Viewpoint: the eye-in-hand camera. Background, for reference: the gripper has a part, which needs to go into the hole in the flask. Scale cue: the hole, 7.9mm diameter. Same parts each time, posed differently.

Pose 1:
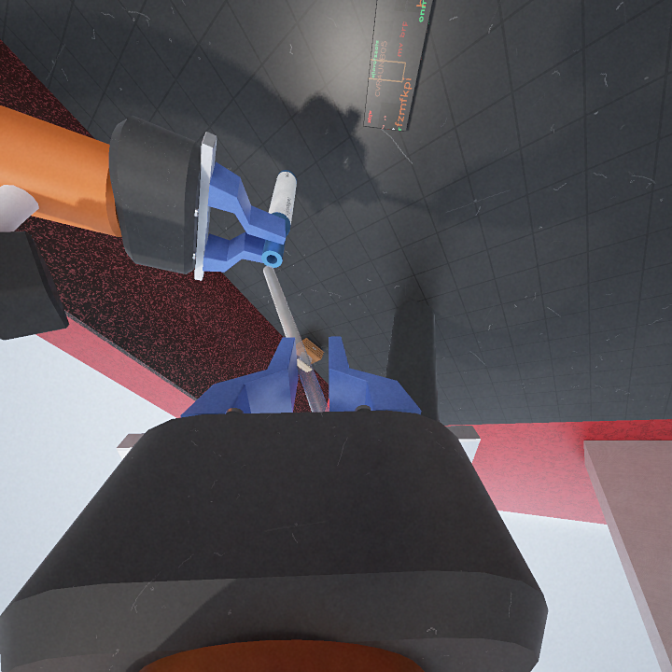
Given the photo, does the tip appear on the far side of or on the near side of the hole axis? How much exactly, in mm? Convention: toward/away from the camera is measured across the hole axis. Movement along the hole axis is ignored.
4 mm to the near side

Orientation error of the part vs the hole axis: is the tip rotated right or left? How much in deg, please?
17° left

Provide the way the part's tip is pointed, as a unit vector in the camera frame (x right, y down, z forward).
[-0.36, -0.71, 0.61]

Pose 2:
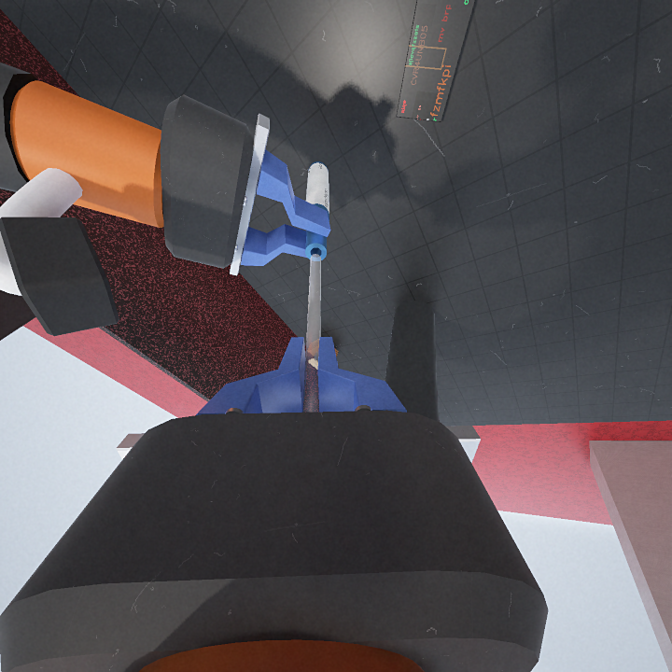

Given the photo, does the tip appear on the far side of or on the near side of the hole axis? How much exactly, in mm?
0 mm

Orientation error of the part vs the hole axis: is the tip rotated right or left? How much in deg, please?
0°

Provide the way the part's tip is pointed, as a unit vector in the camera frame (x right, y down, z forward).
[-0.03, -0.80, 0.60]

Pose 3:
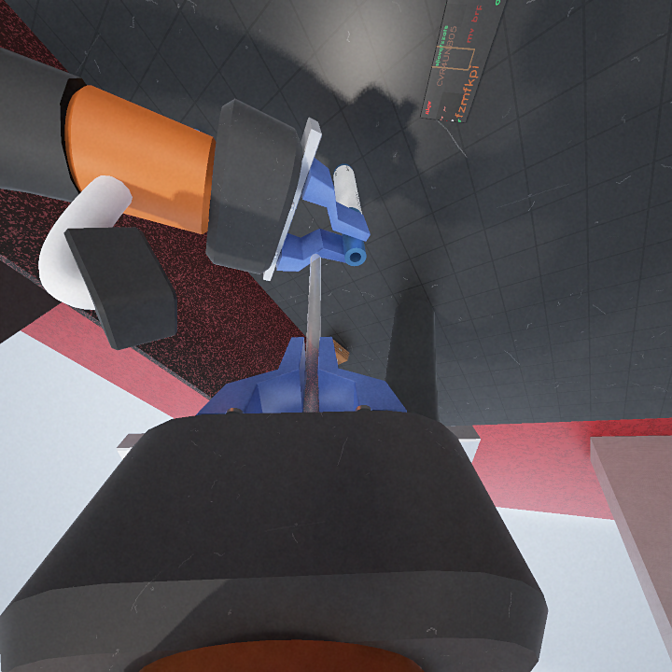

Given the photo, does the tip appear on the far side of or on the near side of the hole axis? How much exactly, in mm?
2 mm to the near side

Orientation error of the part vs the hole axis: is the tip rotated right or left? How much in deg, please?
1° right

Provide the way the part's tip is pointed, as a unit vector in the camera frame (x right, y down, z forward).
[-0.03, -0.80, 0.60]

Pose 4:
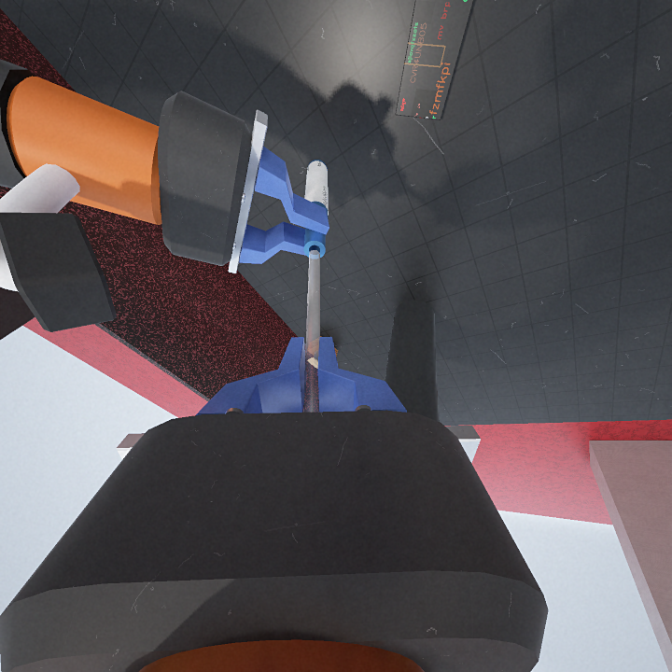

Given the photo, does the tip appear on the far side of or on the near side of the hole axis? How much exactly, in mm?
2 mm to the near side

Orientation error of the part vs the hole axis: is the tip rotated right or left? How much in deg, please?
1° left

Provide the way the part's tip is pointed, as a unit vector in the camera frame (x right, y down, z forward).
[-0.03, -0.83, 0.56]

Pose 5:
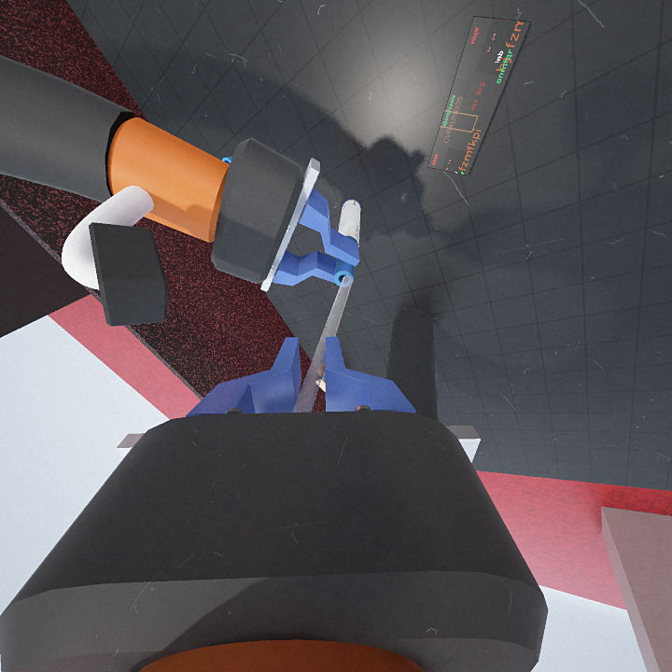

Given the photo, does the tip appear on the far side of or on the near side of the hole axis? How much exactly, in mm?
5 mm to the near side

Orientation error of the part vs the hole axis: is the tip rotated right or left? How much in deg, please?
7° right

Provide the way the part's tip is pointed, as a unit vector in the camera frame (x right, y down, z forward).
[0.21, -0.65, 0.73]
